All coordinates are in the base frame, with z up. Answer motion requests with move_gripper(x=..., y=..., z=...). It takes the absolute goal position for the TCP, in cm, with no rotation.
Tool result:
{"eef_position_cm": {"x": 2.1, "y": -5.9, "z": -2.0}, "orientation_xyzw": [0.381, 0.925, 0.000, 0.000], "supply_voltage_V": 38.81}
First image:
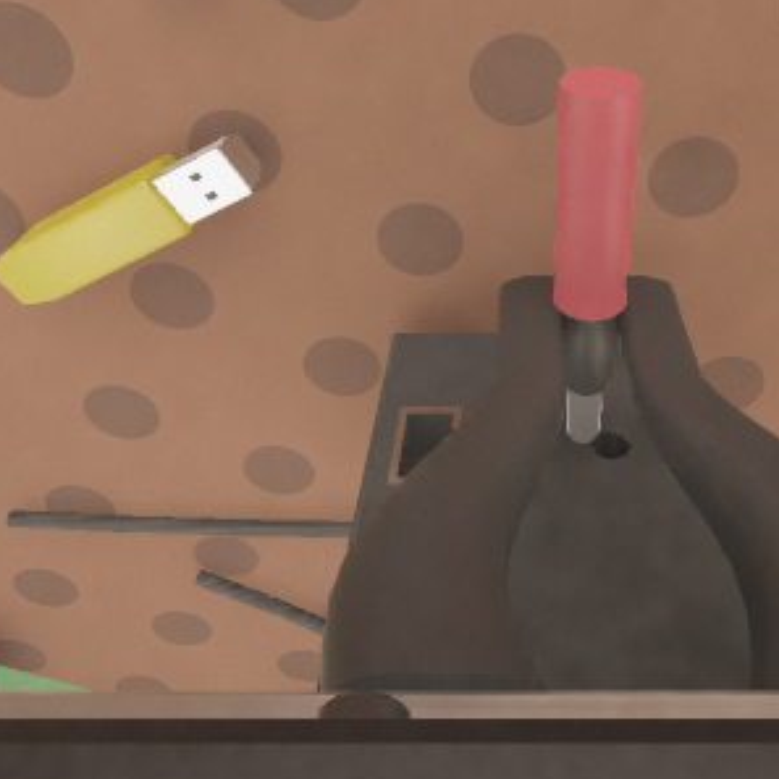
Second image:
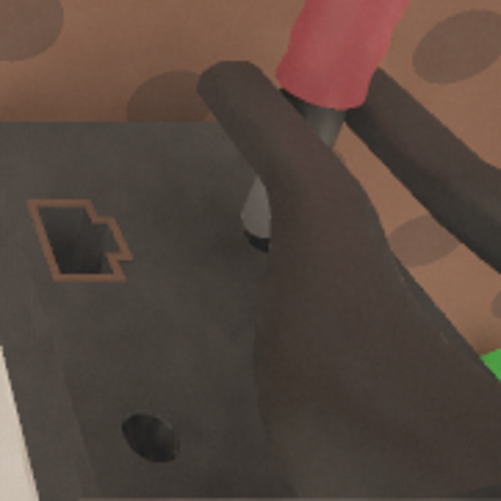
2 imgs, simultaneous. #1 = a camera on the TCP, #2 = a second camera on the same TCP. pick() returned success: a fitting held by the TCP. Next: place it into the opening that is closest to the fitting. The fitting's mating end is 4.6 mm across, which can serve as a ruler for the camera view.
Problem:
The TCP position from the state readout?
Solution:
{"x": 2.1, "y": -5.9, "z": -2.0}

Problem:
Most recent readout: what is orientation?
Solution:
[0.381, 0.925, 0.000, 0.000]
